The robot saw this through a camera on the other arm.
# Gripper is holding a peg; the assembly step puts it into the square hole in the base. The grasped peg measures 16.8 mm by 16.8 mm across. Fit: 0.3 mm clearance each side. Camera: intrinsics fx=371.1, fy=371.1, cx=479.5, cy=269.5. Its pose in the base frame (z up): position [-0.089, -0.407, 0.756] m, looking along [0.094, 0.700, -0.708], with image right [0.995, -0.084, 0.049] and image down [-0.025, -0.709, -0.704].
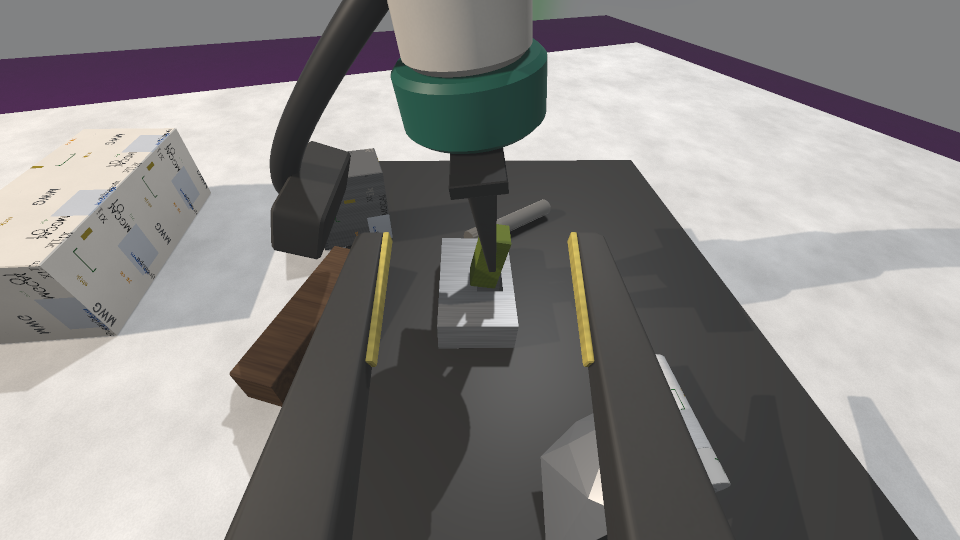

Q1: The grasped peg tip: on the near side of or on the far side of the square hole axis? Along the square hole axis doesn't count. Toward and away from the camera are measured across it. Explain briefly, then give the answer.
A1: Tip at (482, 277), square hole at (489, 281)
Gap along the axis ≈ 1.8 mm
Pushed straight in, it lands at (482, 279)
Its miss has a component of 1.5 px to the far side
Scale that way ≈ 1.06 px/mm
Offset = 1.5 / 1.06 = 1.4 mm
So: far side
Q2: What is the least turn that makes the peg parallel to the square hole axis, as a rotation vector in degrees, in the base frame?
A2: [-3, -9, 0]
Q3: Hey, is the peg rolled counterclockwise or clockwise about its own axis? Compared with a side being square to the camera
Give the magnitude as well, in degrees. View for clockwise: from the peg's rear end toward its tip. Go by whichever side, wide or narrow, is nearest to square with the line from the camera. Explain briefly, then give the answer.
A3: Across its tip, its midline runs from (470, 276) to (494, 279)
Square to the camera, that would run from (470, 273) to (493, 281)
So it's rolled about 15° counterclockwise
So: 15 degrees counterclockwise
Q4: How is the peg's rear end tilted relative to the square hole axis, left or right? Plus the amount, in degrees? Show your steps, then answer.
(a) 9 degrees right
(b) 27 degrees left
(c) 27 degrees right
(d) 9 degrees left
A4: Tip at (482, 277)
30 mm back along its center line: (492, 246)
If it were straight, that would be at (484, 244)
The difference has a component of 7.8 px right
At about 1.6 px/mm, that's 7.8 / 1.6 = 4.9 mm
Its rear end leans asin(4.9 / 30) = 9° that way, so its tip points left
So: a
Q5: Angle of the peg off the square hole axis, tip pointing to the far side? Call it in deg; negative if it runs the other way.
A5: 1
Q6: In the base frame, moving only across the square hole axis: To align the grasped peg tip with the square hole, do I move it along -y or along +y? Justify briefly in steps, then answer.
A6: Move right ≈ 5.1 mm, along [0.99, -0.16, 0.00]
Move to the far side ≈ -1.4 mm, along [0.16, 0.99, 0.00]
y: 5.1 × -0.16 + -1.4 × 0.99 = -2.2 mm
So: -y
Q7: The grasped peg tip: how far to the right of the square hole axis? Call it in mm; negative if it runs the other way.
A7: -5.1
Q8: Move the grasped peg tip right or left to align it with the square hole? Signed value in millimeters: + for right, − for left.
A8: 5.1
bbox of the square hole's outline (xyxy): [476, 272, 503, 291]
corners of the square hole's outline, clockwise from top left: (476, 272), (501, 272), (503, 291), (476, 291)
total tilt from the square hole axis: 9 degrees
